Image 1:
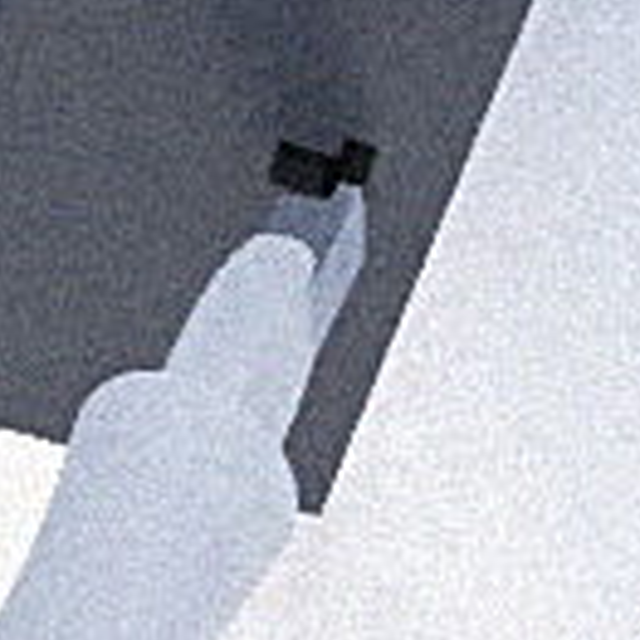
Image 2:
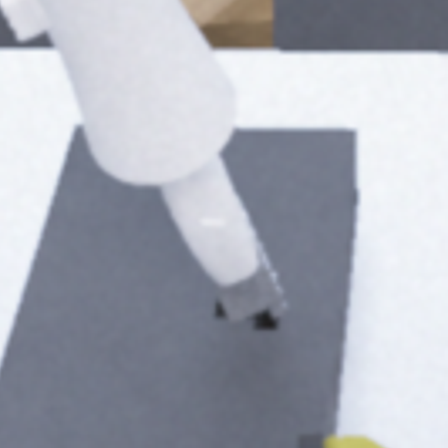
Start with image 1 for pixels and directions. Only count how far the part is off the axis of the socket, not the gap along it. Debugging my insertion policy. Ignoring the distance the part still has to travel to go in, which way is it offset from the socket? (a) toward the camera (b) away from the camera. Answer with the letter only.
b

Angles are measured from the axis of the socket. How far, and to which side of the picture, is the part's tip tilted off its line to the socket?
17° to the right

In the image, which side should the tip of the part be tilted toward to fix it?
Left

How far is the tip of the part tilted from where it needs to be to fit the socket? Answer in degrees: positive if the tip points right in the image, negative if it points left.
+17°

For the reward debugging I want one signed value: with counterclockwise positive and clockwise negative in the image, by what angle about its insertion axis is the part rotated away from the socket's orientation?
20°

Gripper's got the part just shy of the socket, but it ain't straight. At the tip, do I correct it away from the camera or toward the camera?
Away

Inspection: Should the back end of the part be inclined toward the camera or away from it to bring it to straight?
The back end should be inclined 8° toward the camera.

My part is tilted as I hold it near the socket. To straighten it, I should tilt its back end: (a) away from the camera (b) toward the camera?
b
